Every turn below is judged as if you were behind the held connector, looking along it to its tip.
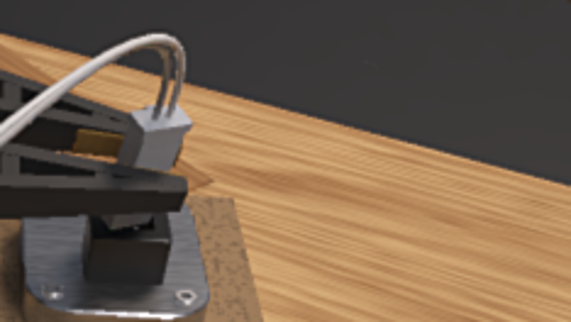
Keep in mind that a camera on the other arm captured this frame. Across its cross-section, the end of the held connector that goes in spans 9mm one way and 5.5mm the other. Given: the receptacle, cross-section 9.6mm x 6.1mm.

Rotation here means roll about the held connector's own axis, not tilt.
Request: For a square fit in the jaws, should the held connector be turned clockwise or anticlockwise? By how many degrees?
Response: clockwise, 27 deg

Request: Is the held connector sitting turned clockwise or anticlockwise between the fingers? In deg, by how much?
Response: anticlockwise, 27 deg
